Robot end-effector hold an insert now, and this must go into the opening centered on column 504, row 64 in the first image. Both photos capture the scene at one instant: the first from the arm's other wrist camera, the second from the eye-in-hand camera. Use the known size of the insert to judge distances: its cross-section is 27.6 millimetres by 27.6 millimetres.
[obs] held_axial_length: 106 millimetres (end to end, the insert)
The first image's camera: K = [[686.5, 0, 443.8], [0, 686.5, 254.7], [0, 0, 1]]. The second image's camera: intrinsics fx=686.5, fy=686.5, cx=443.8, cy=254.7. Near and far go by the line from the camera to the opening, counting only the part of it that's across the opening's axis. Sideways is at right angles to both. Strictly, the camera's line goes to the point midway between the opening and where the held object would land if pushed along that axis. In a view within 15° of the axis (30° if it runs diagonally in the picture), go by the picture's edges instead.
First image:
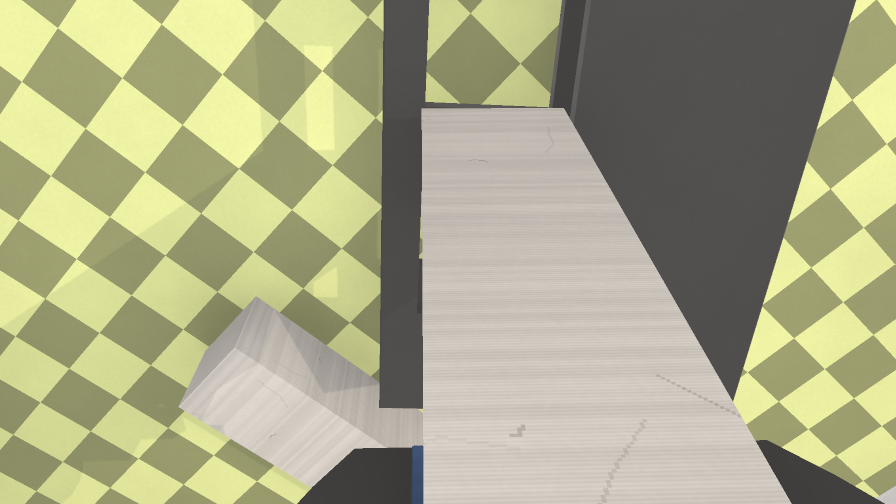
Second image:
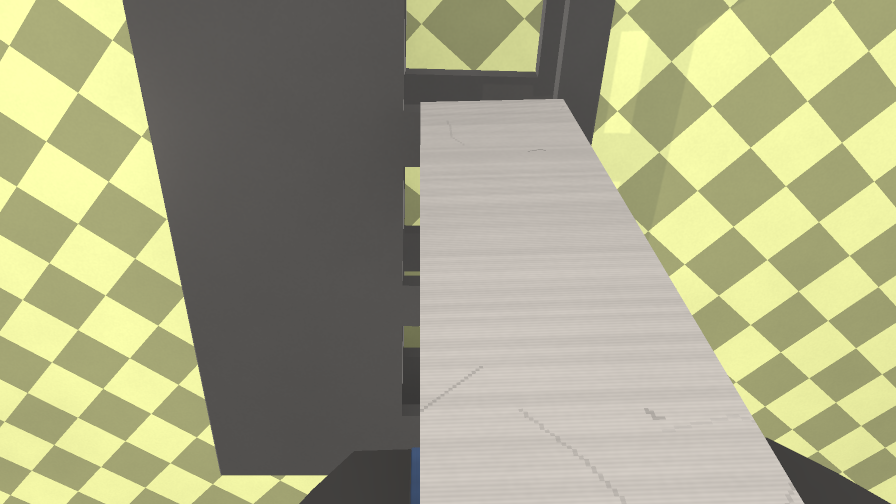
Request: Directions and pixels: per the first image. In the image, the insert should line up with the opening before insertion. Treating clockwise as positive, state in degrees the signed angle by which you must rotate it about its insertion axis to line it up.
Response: +2.9°
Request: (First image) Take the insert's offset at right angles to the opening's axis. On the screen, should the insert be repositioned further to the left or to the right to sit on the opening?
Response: It should be repositioned further to the right.
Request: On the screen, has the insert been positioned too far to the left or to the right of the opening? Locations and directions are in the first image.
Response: It has been positioned too far to the left.
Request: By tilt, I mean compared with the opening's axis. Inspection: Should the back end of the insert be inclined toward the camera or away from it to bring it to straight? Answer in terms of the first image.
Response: The back end should be inclined 2.7° toward the camera.
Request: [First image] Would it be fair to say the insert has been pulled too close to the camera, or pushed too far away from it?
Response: pushed
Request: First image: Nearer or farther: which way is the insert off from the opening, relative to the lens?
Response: Farther
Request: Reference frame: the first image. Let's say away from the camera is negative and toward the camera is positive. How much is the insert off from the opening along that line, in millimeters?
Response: -18 mm
